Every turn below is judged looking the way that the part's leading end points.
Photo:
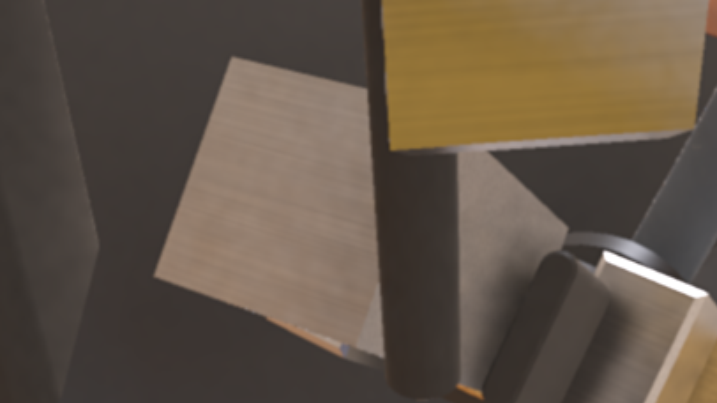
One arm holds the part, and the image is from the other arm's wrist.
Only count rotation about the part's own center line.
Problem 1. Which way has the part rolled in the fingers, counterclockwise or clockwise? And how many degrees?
Clockwise, 7°
